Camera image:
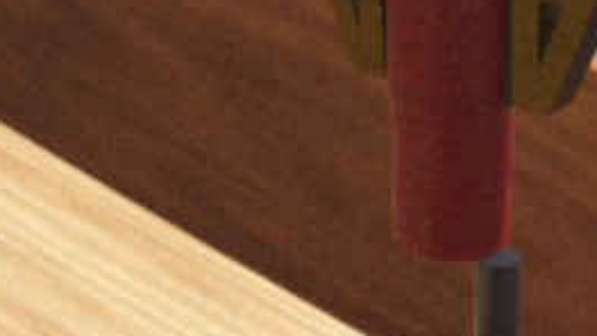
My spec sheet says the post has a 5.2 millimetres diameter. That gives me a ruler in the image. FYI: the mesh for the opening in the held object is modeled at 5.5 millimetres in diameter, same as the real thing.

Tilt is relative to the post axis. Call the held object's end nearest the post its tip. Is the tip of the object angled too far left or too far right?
Too far left
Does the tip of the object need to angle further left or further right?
Further right
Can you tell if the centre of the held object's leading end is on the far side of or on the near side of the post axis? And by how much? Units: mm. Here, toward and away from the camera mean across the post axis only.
far side, 2.0 mm
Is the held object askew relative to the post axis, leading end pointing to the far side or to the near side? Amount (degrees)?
far side, 1°
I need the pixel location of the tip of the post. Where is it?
(497, 257)
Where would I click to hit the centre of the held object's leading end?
(451, 237)
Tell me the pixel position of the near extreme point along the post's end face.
(497, 268)
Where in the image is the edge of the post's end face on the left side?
(473, 257)
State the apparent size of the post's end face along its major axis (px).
46 px
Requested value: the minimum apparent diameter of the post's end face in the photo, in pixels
21 px
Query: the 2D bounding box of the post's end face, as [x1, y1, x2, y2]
[474, 247, 520, 268]
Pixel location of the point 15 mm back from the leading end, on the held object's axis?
(452, 112)
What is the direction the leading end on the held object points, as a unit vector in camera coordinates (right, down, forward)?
[-0.03, 0.87, 0.49]
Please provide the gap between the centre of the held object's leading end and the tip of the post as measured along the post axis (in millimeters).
1.6 mm
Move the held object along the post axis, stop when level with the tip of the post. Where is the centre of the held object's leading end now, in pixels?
(451, 249)
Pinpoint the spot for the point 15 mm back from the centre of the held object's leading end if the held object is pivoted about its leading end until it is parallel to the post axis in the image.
(448, 111)
